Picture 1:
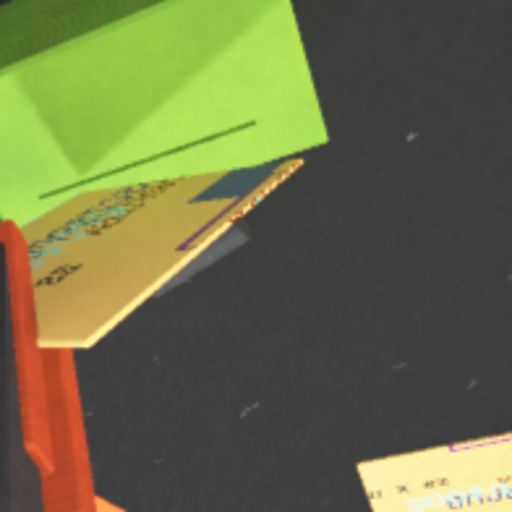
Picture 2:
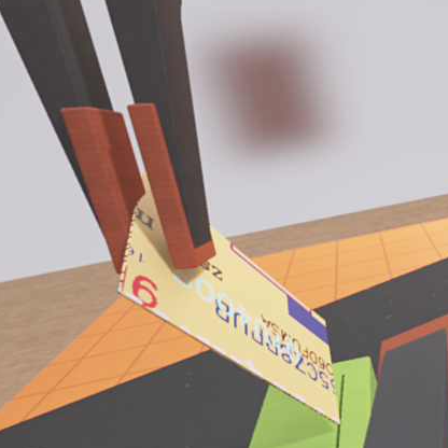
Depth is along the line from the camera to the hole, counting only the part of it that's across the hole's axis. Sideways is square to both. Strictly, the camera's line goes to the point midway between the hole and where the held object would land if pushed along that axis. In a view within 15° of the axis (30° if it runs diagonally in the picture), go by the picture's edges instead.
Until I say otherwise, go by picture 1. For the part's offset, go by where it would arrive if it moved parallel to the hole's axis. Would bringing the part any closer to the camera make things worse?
Yes
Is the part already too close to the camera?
Yes
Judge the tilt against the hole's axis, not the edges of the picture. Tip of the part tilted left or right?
Right
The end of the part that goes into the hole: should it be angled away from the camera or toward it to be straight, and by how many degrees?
Toward the camera, 18°
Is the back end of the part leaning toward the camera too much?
Yes
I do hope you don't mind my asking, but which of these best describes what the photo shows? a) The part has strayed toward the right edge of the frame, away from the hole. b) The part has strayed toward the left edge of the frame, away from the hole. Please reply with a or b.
a
